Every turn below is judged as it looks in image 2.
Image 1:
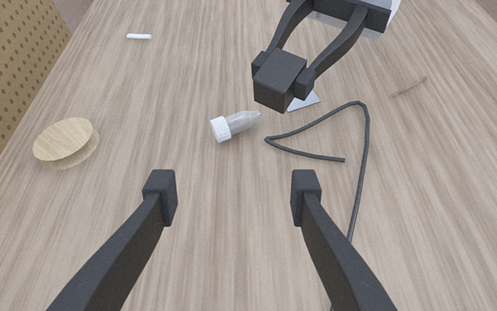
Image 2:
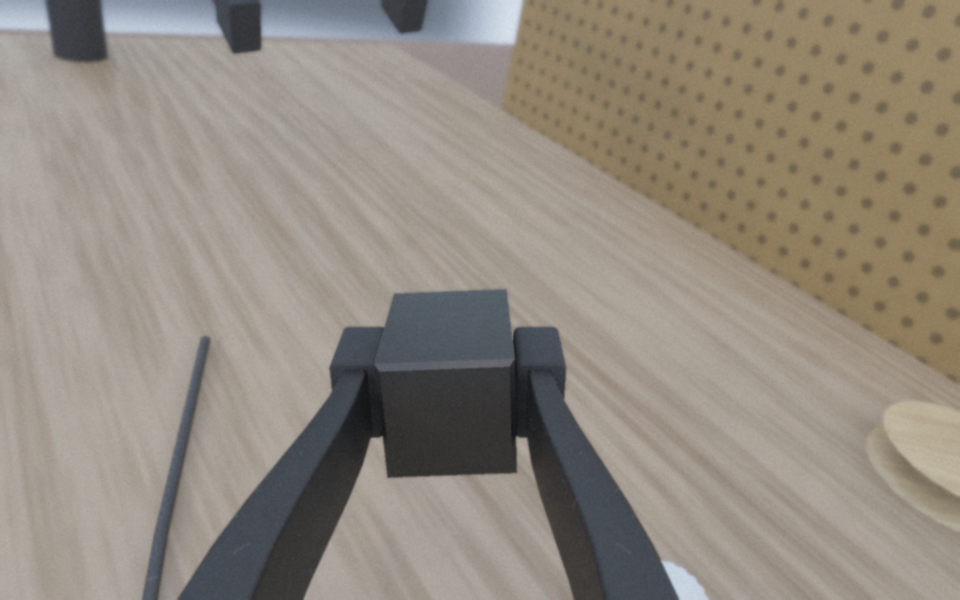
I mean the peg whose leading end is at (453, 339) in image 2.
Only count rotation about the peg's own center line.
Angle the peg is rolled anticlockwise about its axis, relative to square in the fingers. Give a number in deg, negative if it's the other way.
2
